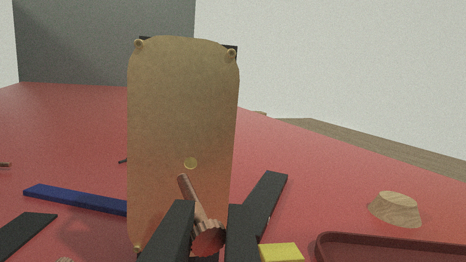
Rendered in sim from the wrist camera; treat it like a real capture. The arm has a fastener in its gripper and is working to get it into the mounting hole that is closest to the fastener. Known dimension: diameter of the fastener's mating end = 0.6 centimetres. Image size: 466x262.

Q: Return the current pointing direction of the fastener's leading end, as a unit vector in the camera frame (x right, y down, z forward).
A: [-0.40, -0.41, 0.82]
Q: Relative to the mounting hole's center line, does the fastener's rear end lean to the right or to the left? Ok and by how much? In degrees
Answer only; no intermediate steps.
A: Right, 19 degrees
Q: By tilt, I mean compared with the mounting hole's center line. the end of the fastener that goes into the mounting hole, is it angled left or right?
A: left
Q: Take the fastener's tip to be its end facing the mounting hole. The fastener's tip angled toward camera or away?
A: toward
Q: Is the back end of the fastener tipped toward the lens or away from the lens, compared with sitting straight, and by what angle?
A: Away from the lens, 10°
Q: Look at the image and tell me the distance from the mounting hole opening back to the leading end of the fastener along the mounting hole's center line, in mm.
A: 11.5 mm
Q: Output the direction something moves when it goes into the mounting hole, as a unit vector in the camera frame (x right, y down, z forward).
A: [-0.12, -0.23, 0.97]
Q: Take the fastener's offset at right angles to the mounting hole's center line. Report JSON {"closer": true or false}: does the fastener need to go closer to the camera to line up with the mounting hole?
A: {"closer": true}
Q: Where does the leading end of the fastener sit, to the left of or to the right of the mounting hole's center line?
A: Left
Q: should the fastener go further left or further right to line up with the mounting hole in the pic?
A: further right
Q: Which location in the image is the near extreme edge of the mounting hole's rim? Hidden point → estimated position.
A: (191, 157)
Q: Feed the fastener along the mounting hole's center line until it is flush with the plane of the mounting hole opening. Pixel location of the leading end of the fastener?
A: (183, 169)
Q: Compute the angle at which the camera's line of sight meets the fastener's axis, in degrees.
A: 38 degrees
